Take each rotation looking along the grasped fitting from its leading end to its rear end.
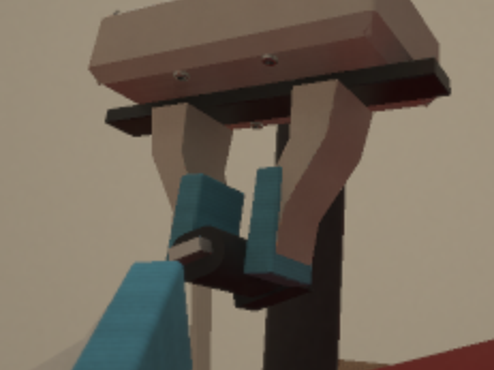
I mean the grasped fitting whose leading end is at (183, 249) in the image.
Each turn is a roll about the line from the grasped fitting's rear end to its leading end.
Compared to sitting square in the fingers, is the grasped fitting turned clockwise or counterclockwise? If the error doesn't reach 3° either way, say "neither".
Counterclockwise
